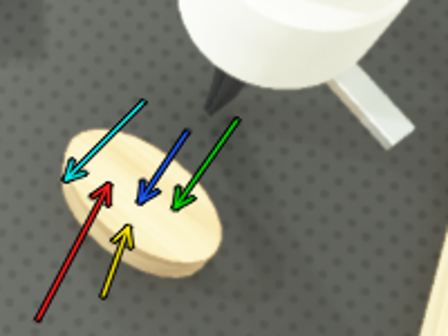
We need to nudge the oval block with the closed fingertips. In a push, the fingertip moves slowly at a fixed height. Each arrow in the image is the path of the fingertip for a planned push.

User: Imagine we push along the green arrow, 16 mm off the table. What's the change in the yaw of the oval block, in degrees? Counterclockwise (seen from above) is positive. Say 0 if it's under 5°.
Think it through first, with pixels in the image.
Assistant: The push goes from [237, 119] to [175, 207].
In the image, it goes mostly down.
The center of mass is at [137, 205].
The push's line passes right of the center of mass.
Pushing down, right of the center of mass, turns it clockwise.
Answer: -22
